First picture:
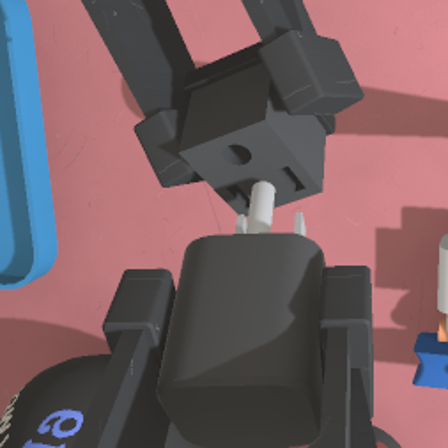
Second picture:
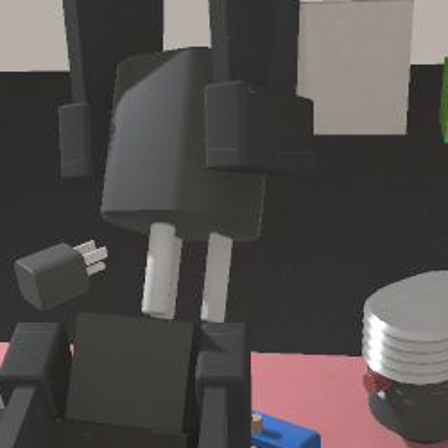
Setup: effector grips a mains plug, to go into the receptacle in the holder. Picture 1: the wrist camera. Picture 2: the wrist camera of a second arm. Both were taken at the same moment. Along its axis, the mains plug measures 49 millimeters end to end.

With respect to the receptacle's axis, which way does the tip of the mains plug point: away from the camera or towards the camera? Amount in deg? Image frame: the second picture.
1° away

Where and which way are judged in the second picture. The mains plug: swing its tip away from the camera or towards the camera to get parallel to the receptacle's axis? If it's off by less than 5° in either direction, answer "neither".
neither

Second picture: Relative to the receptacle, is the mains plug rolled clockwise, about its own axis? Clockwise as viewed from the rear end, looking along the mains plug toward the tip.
yes

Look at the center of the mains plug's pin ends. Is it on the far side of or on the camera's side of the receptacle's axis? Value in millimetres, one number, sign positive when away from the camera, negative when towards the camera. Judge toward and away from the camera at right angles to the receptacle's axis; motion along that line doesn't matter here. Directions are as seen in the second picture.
8.1

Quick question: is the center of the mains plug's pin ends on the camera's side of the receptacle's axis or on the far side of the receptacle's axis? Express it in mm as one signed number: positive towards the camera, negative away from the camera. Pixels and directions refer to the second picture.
-8.1

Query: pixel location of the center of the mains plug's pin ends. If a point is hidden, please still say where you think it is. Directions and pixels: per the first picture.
(268, 206)

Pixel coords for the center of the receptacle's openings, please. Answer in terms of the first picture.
(252, 173)

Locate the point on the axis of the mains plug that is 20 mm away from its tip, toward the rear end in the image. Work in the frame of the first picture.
(259, 281)

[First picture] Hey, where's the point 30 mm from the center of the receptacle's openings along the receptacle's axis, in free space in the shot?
(236, 292)

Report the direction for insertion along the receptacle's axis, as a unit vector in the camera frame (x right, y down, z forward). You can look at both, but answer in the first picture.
[0.01, -0.79, 0.62]

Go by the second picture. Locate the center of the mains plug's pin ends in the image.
(171, 317)

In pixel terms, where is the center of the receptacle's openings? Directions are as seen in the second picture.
(152, 322)

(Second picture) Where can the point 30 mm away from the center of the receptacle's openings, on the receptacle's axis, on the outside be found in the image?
(170, 166)

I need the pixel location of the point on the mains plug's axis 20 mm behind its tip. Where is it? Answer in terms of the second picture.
(182, 218)

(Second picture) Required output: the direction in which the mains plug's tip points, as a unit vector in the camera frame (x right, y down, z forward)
[-0.10, 0.99, -0.05]

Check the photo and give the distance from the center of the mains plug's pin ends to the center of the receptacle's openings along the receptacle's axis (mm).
1.8

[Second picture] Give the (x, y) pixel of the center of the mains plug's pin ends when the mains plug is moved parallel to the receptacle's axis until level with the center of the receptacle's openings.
(170, 326)

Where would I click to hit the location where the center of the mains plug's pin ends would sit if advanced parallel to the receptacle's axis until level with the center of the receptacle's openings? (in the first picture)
(269, 200)
